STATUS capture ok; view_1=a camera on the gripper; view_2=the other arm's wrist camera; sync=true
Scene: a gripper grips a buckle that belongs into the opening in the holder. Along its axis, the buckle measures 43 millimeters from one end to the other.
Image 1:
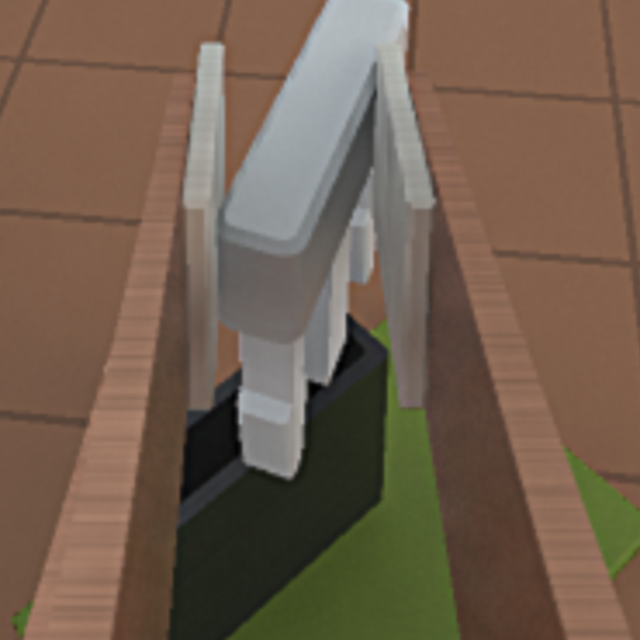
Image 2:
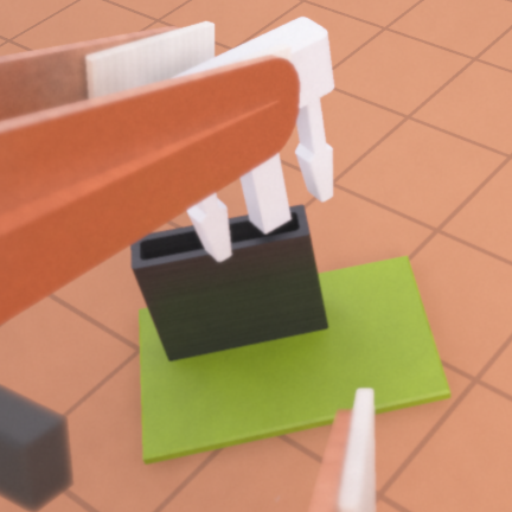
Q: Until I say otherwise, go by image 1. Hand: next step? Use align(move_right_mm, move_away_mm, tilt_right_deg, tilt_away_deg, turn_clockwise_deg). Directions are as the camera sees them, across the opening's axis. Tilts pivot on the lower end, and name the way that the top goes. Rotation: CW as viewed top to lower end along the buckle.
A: align(-9.2, -7.7, -1, 0, 29)
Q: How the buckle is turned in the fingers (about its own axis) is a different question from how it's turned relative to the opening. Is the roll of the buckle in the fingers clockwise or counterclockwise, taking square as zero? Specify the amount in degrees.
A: 20° clockwise
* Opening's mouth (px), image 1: [238, 421]
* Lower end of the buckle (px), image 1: [312, 356]
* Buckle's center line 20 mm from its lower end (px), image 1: [315, 247]
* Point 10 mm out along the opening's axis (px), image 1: [235, 370]
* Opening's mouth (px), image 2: [219, 235]
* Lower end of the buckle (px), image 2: [270, 221]
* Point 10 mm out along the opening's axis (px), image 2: [210, 202]
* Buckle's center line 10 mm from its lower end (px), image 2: [263, 187]
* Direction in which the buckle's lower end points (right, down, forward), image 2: [0.03, 0.67, 0.74]
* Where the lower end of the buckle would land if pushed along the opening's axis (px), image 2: [271, 225]
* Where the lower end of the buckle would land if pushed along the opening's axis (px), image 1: [312, 362]
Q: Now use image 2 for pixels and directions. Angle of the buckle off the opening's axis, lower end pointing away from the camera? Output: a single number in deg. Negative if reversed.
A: +1
